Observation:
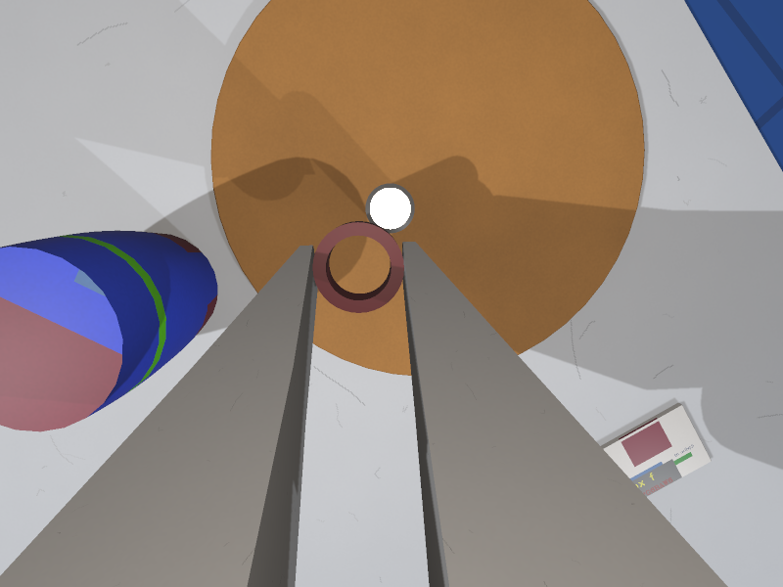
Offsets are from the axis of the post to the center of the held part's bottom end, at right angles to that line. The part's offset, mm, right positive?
-7.8 mm
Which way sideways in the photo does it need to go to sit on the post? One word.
right
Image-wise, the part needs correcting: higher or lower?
Higher
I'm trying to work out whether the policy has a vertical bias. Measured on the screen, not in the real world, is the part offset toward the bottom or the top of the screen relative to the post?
Bottom
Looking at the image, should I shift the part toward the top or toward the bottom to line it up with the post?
Shift it toward the top of the image.
